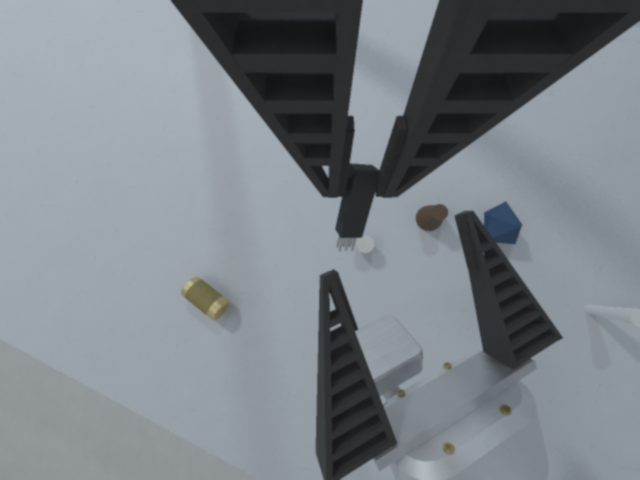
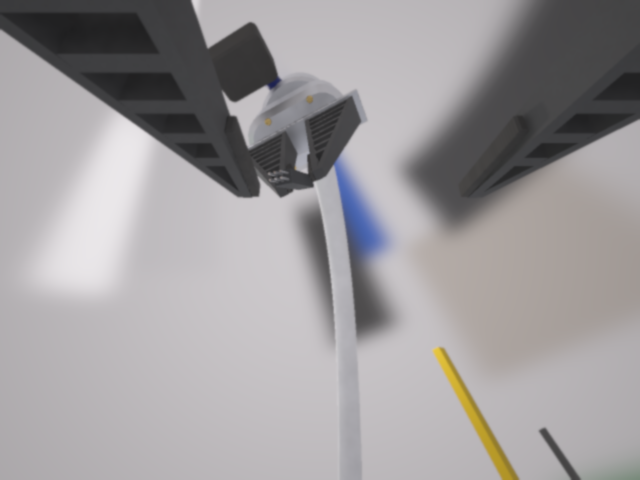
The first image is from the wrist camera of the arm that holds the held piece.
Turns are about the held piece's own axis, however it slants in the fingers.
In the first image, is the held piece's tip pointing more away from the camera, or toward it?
away
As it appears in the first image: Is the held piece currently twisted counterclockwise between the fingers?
yes
